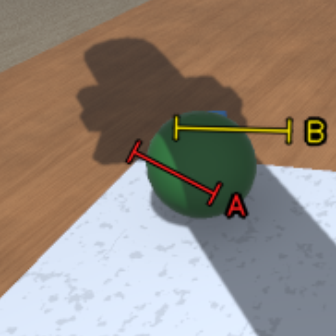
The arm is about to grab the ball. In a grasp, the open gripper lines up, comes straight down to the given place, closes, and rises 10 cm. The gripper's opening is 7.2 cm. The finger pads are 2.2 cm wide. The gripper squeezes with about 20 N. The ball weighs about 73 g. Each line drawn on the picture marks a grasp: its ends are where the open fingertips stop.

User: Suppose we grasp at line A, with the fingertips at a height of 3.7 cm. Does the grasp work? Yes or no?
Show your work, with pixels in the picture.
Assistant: Open fingertips: (133, 151) and (214, 194)
Way in: clear.
The fingers overlap it by 2.2 cm from their tips.
Width at the pads: 5.5 cm
Once gripped, the pads press on it about 20° from head-on.
Weight: about 73 g
Center of mass: (202, 165), 1.9 cm horizontally from the middle of where it's gripped
The pads can hold that.
Answer: Yes
